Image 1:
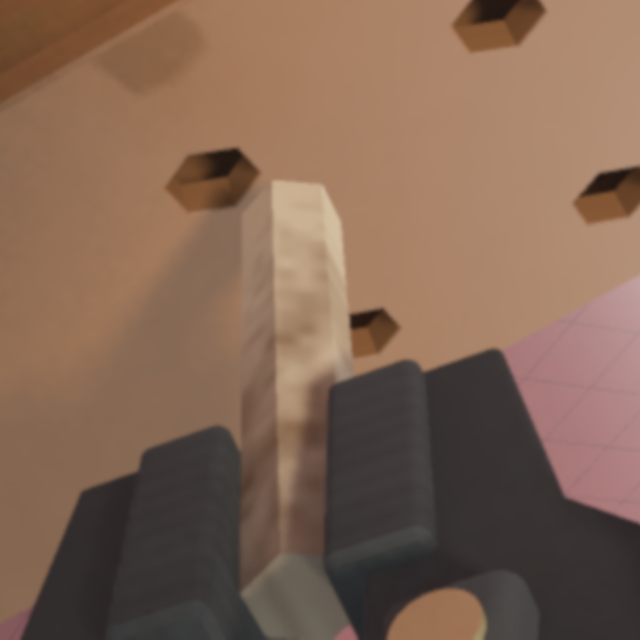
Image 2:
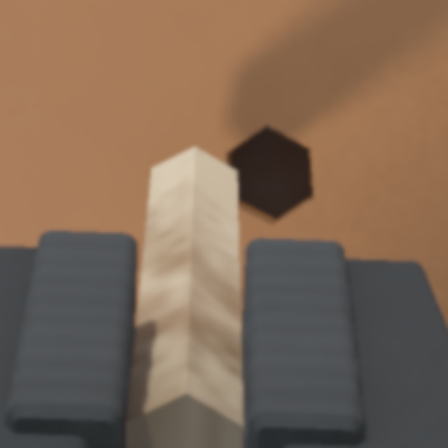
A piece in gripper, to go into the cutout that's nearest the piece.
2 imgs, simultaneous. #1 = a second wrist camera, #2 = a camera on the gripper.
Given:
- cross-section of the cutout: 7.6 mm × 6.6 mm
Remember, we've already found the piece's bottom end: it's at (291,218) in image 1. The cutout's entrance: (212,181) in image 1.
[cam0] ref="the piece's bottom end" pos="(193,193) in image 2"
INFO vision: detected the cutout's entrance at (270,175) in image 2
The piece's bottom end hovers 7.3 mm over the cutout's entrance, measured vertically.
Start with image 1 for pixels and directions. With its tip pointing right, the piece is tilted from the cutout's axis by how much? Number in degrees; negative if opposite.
10
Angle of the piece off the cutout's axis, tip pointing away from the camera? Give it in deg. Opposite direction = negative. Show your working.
If it were straight, the piece would be seen about 51° from end-on
It's seen about 36° from end-on
Its tail end leans 51 - 36 = 15° closer to the camera, so its tip points farther from the camera
=> 15
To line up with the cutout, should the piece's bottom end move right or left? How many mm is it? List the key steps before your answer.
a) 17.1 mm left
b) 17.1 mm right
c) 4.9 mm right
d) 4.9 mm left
Tip at (291,218), cutout at (212,181)
Gap along the axis ≈ 7.3 mm
Pushed straight in, it lands at (268,147)
Its miss has a component of 63.4 px right
Scale that way ≈ 12.97 px/mm
Offset = 63.4 / 12.97 = 4.9 mm
=> d
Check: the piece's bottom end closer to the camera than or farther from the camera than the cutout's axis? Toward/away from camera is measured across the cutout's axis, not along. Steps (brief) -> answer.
Tip at (291,218), cutout at (212,181)
Gap along the axis ≈ 7.3 mm
Pushed straight in, it lands at (268,147)
Its miss has a component of 15.7 px closer to the camera
Scale that way ≈ 8.63 px/mm
Offset = 15.7 / 8.63 = 1.8 mm
=> Closer
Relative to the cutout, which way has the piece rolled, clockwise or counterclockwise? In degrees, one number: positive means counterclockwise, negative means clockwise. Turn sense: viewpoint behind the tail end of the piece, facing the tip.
-7
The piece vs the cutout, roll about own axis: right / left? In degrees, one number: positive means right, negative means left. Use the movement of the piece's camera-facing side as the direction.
7
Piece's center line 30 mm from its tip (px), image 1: (303,531)
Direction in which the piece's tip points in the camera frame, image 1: [-0.04, -0.42, 0.91]
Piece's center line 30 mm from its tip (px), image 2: (185,409)
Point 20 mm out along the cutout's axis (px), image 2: (246,206)
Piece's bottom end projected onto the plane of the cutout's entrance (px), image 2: (204,182)
